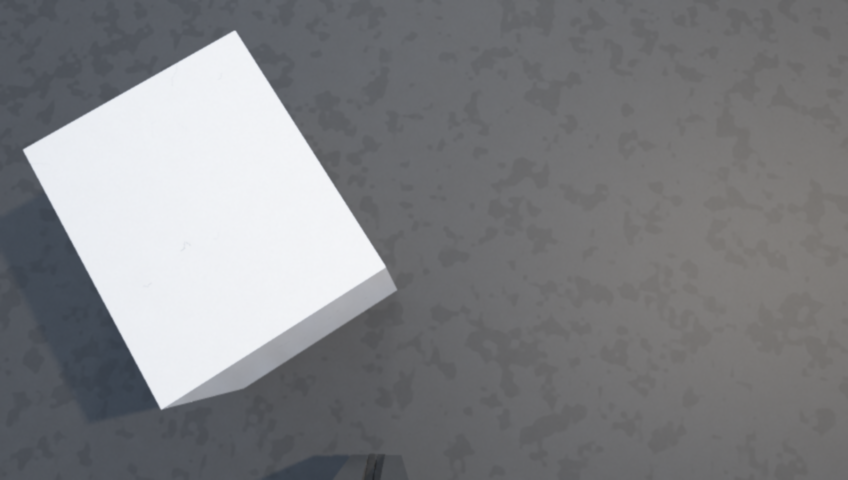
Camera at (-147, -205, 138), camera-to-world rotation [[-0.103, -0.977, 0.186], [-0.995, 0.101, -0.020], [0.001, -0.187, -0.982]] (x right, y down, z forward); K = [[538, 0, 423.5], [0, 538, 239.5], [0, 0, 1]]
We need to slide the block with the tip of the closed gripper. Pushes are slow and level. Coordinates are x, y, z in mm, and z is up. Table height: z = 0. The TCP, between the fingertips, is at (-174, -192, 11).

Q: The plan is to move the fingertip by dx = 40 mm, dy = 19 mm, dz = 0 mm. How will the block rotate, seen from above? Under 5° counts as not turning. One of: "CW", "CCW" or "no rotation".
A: no rotation

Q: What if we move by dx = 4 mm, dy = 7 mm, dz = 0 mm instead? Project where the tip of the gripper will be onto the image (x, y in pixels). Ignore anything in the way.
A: (344, 457)
